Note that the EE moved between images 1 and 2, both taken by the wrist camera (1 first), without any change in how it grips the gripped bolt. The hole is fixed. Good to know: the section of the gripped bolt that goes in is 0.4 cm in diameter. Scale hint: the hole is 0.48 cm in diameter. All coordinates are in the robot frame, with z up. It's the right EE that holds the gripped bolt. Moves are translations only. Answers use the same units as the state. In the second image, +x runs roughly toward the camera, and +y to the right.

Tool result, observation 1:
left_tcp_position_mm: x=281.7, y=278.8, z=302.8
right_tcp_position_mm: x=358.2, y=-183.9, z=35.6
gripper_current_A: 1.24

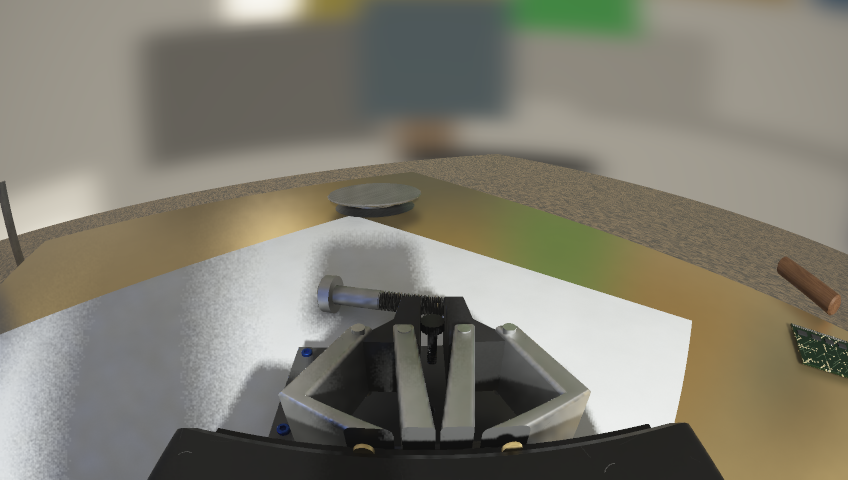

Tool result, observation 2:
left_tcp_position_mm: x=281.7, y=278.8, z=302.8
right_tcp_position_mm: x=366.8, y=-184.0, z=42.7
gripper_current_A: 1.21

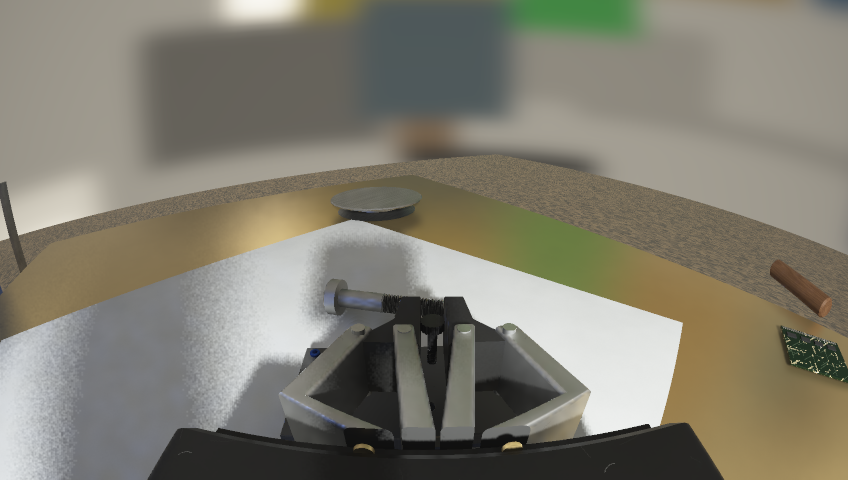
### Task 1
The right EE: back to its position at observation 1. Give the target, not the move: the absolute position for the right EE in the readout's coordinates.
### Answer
x=358.2, y=-183.9, z=35.6
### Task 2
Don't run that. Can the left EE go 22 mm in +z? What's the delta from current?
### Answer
x=0.0, y=0.0, z=22.0
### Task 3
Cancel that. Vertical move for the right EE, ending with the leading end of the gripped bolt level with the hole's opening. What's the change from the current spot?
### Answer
x=0.0, y=0.0, z=-14.5
